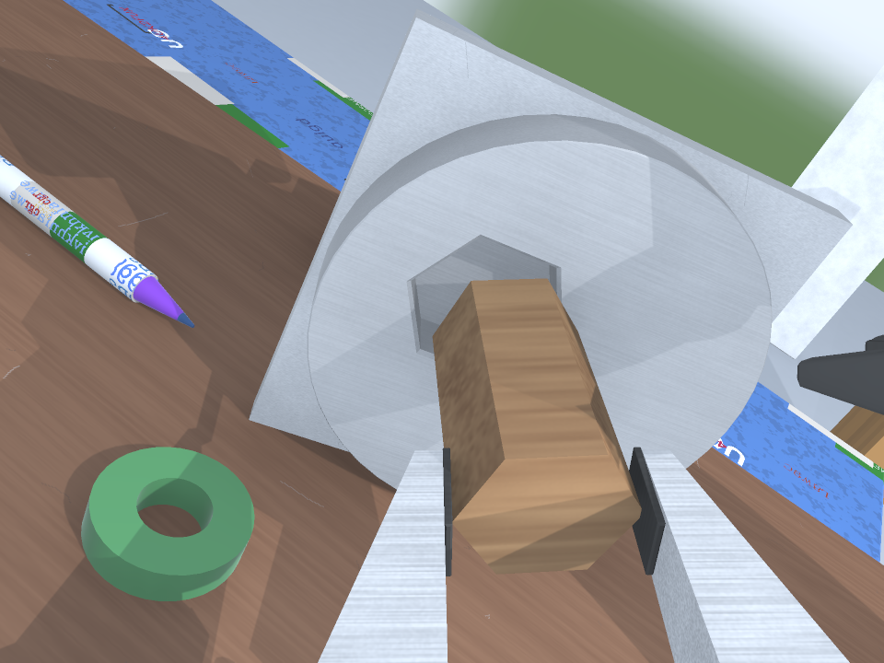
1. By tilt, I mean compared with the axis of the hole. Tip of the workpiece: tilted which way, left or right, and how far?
3° to the left
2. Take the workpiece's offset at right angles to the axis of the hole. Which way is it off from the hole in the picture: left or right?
Right
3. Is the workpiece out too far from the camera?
Yes
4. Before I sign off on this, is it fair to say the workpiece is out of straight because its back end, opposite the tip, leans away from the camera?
Yes
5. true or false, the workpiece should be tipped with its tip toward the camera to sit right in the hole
false
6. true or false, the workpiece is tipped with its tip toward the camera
true
